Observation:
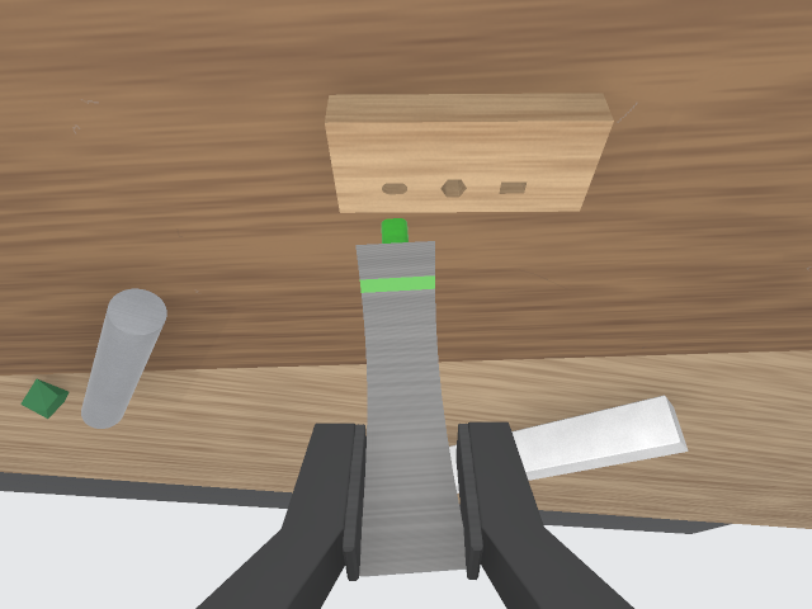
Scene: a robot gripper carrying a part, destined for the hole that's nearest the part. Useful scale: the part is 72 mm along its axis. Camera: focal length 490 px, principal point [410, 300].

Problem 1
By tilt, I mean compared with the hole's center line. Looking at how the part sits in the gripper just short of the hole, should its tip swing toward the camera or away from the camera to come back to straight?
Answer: Its tip should swing 4.8° away from the camera.

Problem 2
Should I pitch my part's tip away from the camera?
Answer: Yes.

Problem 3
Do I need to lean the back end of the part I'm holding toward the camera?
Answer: Yes.

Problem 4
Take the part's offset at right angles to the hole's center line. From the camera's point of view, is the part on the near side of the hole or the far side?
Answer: The near side.

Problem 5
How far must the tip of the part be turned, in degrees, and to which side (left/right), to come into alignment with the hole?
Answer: 3.6 degrees, right

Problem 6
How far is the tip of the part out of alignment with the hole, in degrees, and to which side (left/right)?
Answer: 3.6 degrees, left

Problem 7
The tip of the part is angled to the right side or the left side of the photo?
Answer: It is angled to the left side.
